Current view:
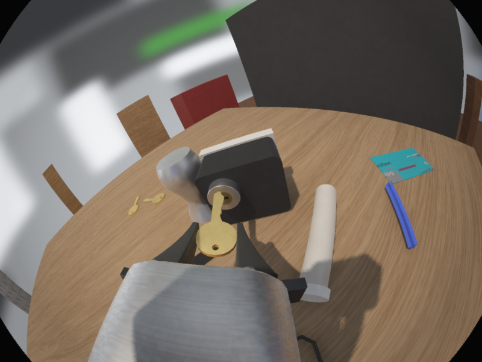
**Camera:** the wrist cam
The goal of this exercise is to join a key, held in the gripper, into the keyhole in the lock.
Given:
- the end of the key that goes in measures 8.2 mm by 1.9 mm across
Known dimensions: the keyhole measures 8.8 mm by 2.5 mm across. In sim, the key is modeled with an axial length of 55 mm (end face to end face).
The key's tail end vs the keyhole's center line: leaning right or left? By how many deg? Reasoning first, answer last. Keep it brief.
Leading end at (219, 192)
50 mm back along its center line: (215, 248)
If it were straight, that would be at (212, 248)
The difference has a component of 3.4 px right
At about 1.73 px/mm, that's 3.4 / 1.73 = 2.0 mm
Its tail end leans asin(2.0 / 50) = 2° that way, so its leading end points left
Answer: Right, 2 deg
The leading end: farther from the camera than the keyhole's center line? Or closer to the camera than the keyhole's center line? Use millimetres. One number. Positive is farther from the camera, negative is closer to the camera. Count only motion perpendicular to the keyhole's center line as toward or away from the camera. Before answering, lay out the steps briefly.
Leading end at (219, 192), keyhole at (223, 198)
Gap along the axis ≈ 2.4 mm
Pushed straight in, it lands at (219, 190)
Its miss has a component of 7.6 px closer to the camera
Scale that way ≈ 0.92 px/mm
Offset = 7.6 / 0.92 = 8.3 mm
Answer: -8.3
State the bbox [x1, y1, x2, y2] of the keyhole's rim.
[218, 196, 229, 200]
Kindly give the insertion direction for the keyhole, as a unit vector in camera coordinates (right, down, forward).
[0.00, -0.60, 0.80]
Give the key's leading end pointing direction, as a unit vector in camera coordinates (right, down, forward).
[-0.04, -0.59, 0.81]
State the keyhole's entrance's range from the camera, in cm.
14.2 cm
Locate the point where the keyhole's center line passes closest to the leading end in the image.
(223, 200)
